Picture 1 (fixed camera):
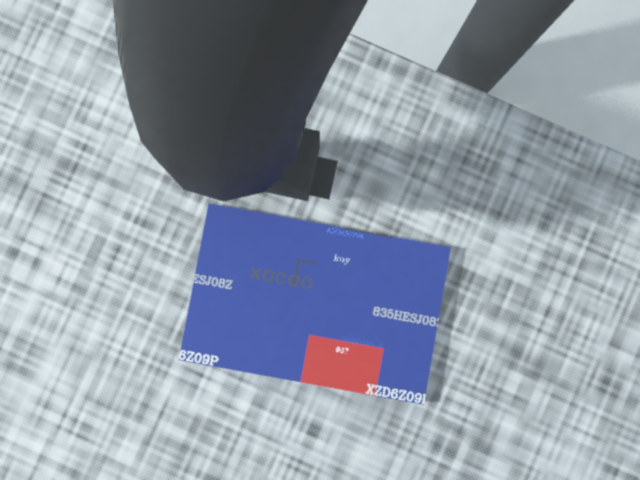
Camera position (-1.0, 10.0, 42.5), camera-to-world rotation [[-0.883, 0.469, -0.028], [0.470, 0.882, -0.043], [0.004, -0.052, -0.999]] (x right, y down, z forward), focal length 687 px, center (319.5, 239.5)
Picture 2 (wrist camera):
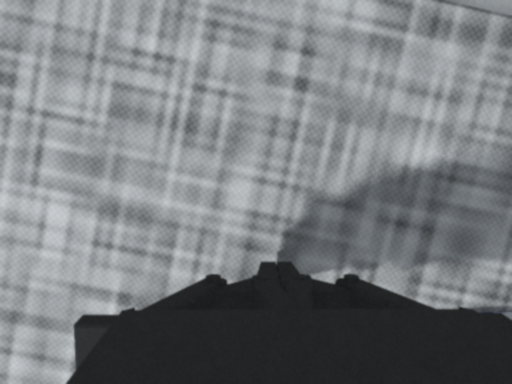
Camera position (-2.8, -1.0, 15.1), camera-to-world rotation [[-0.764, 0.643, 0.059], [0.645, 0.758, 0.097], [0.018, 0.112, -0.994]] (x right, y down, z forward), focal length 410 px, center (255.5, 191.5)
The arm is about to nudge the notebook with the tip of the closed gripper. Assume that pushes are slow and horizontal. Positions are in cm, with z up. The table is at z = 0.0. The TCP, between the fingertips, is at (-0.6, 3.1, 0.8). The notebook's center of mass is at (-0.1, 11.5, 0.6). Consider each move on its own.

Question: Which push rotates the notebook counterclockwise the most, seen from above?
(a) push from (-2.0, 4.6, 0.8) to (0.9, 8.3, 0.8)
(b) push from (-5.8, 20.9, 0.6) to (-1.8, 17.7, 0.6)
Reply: (a)

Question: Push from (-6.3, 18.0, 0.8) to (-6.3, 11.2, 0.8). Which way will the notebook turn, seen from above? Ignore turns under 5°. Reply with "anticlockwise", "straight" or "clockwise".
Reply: anticlockwise
